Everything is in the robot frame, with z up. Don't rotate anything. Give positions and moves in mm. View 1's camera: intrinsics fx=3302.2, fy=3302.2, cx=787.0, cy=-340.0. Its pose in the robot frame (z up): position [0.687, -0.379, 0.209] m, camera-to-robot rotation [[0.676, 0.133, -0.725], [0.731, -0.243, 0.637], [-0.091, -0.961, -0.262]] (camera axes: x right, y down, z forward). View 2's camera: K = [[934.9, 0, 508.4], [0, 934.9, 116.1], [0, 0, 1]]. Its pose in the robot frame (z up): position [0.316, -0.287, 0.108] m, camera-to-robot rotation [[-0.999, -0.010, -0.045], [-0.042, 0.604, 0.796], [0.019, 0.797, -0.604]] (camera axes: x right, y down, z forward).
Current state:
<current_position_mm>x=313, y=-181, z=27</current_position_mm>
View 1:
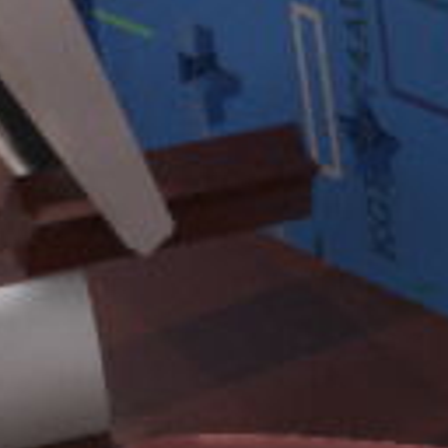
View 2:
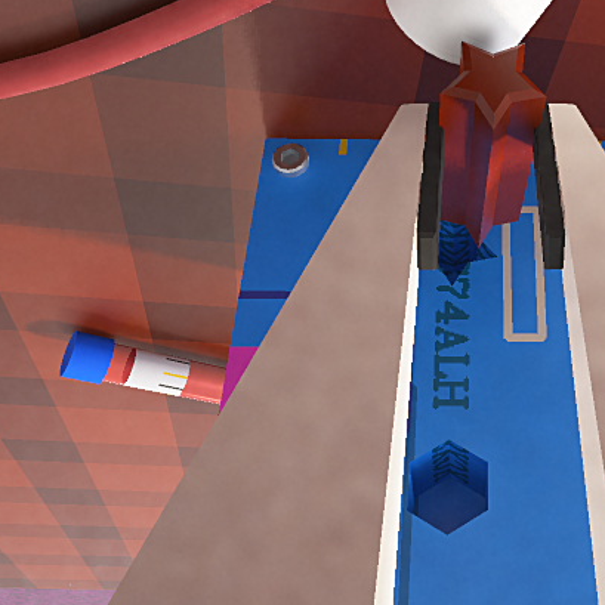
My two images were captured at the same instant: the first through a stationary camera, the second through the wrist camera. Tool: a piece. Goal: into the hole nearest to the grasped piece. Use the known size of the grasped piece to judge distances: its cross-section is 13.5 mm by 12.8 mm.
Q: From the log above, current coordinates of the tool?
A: x=313, y=-181, z=27
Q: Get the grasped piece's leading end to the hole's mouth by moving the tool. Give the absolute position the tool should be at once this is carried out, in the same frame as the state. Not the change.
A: x=317, y=-172, z=28
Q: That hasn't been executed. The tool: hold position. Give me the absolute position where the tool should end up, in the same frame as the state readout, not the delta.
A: x=313, y=-181, z=27
